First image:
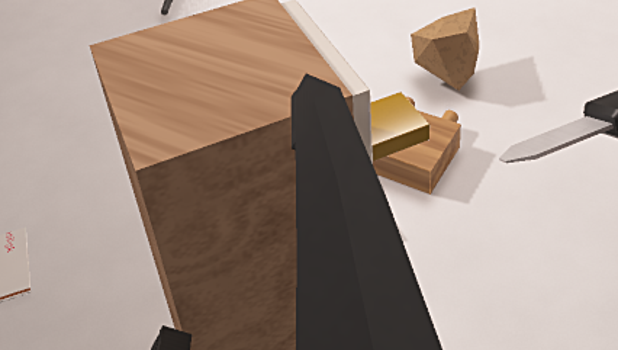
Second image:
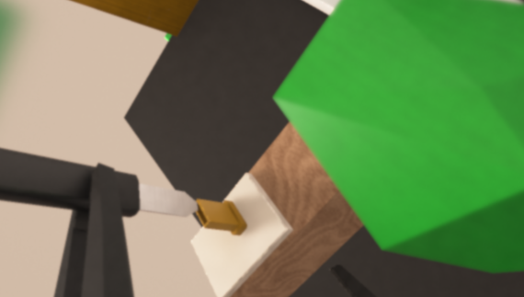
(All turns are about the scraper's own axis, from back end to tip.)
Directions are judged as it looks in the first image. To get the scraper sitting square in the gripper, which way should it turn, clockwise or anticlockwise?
clockwise
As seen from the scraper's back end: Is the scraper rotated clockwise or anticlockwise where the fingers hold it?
clockwise
